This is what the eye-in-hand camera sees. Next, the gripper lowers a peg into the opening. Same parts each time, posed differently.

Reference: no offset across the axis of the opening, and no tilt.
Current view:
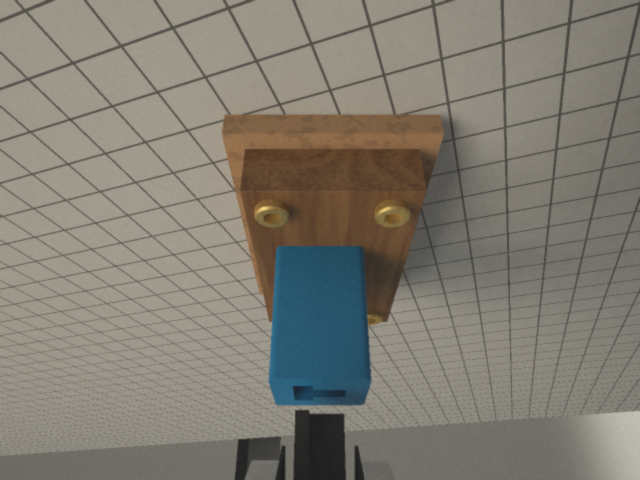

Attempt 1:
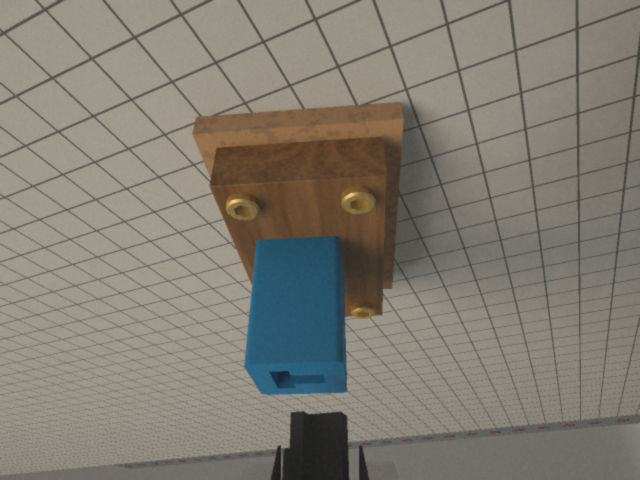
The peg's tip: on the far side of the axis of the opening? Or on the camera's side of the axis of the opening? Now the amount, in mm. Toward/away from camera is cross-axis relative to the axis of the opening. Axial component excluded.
Camera's side, 0.7 mm
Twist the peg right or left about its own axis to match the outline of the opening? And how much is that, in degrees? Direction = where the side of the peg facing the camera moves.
Right, 14°
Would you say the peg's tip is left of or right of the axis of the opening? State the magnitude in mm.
Right, 4.6 mm
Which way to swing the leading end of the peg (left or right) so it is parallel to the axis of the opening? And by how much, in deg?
0°
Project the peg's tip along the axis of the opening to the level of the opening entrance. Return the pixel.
[321, 378]
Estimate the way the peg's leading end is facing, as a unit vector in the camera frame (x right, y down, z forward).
[0.00, -0.83, 0.55]
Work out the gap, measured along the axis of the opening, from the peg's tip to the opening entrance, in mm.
7.2 mm

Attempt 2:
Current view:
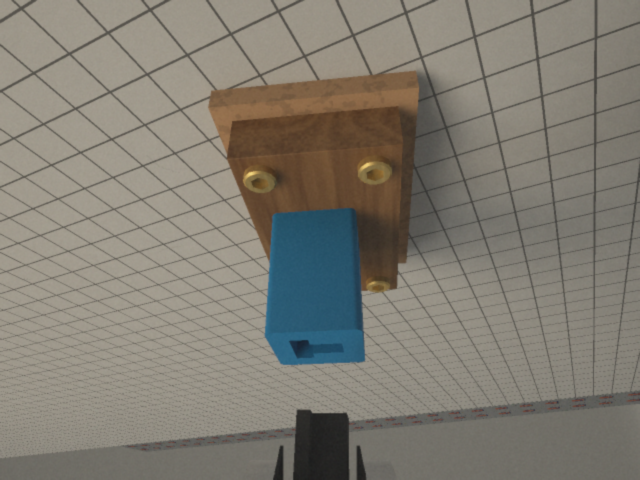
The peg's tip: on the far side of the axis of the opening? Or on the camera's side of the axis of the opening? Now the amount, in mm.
Far side, 1.2 mm
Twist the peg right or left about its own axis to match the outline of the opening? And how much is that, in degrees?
Right, 2°
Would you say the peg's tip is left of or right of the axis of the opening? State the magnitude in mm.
Right, 1.2 mm
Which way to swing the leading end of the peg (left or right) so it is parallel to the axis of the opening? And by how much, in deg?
Left, 1°
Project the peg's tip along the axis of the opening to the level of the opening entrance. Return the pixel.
[323, 350]
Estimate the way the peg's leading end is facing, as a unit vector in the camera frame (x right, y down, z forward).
[0.03, -0.82, 0.57]
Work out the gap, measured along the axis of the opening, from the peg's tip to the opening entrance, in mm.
12.9 mm

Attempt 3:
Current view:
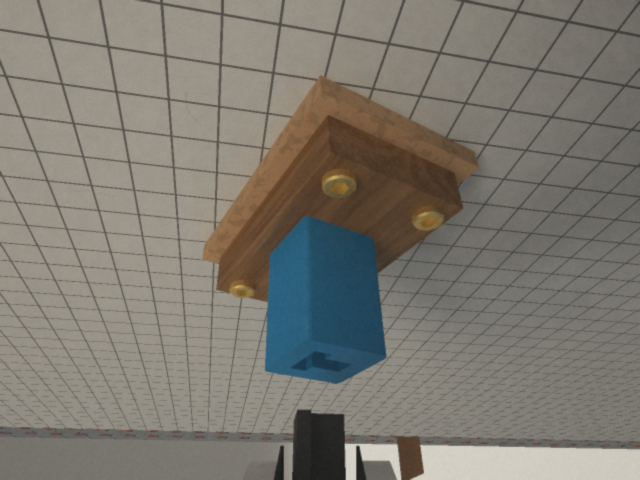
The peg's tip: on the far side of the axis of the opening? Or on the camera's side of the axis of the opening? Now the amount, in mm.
Far side, 0.5 mm
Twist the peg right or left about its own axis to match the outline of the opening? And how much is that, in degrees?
Right, 24°
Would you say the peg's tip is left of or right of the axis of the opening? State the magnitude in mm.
Left, 1.3 mm
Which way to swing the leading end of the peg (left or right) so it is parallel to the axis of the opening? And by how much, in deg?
Left, 1°
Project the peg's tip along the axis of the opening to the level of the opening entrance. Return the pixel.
[318, 365]
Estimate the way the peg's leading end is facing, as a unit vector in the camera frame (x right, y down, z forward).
[0.00, -0.84, 0.55]
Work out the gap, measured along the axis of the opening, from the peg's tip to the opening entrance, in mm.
10.0 mm

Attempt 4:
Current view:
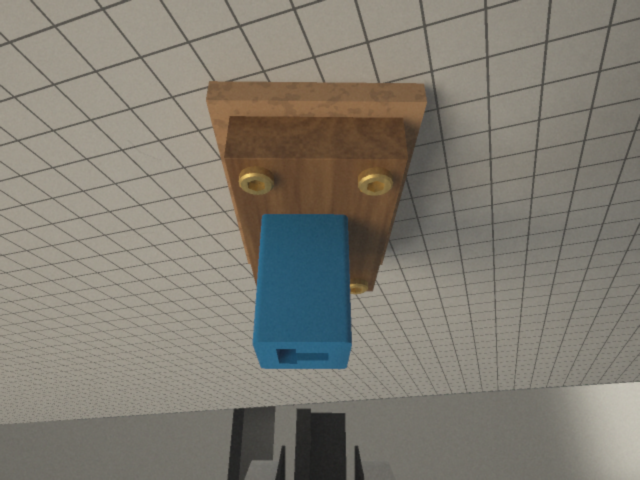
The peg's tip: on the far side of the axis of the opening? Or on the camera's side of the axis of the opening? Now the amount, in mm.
Far side, 1.1 mm
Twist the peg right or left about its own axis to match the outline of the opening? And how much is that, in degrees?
Right, 1°
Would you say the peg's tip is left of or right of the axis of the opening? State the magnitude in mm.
Right, 3.7 mm
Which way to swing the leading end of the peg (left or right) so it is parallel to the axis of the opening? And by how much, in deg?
Left, 1°
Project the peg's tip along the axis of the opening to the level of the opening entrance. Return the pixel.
[321, 358]
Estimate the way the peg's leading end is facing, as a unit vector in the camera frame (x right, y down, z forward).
[0.01, -0.81, 0.59]
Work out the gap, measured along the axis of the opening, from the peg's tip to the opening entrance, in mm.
11.2 mm

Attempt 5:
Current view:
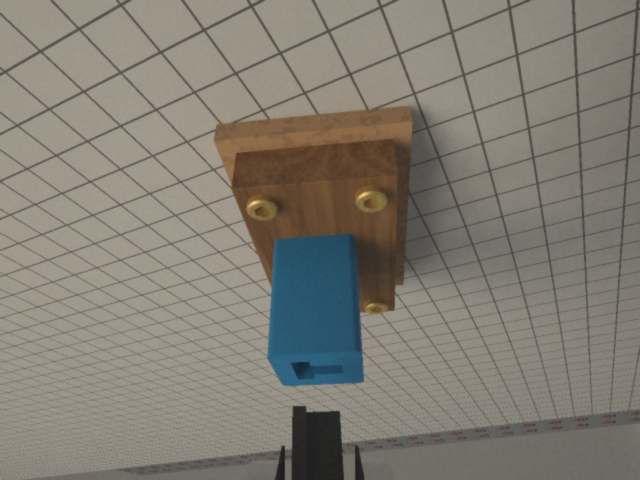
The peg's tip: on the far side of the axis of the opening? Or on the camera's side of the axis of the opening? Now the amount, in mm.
Camera's side, 2.1 mm
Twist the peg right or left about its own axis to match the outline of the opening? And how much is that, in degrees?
Left, 7°
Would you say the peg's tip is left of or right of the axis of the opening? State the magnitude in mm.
Left, 0.4 mm
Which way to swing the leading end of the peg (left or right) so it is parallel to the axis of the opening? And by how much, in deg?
Right, 1°
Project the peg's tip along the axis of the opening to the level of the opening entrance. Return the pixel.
[316, 366]
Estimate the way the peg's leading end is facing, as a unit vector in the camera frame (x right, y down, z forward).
[-0.03, -0.71, 0.71]
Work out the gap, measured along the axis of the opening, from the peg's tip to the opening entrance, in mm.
10.1 mm

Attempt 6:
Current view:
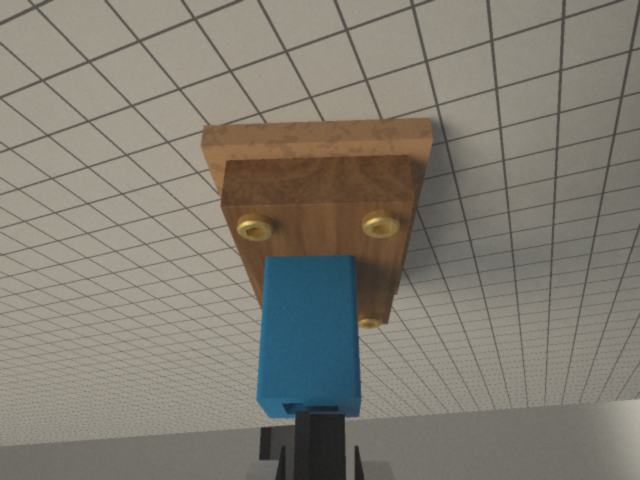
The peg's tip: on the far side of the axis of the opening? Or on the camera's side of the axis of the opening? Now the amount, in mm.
Camera's side, 0.1 mm
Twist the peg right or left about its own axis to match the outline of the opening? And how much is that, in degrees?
Left, 3°
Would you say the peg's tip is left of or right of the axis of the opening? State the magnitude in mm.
Right, 1.7 mm
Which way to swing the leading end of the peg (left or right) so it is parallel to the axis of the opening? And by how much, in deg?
0°
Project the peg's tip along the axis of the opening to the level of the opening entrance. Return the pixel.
[320, 408]
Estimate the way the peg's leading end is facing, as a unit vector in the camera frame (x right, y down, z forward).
[0.00, -0.86, 0.52]
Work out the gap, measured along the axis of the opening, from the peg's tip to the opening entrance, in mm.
1.3 mm

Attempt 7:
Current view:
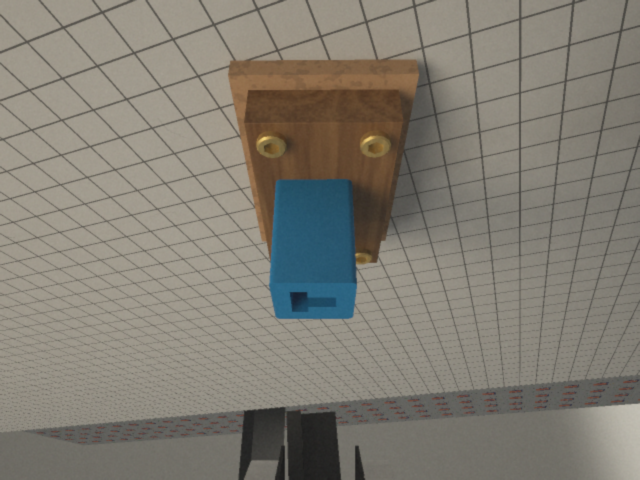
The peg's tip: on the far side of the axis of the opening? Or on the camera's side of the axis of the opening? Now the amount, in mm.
Camera's side, 3.1 mm
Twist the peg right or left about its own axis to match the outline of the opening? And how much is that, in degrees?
0°
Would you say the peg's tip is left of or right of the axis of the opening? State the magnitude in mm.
Left, 0.3 mm
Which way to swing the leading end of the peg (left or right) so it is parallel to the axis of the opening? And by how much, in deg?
Right, 4°
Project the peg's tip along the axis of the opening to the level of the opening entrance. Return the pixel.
[312, 296]
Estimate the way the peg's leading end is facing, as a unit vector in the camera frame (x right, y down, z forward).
[-0.07, -0.82, 0.57]
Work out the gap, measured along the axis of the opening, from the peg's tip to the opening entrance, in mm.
25.6 mm
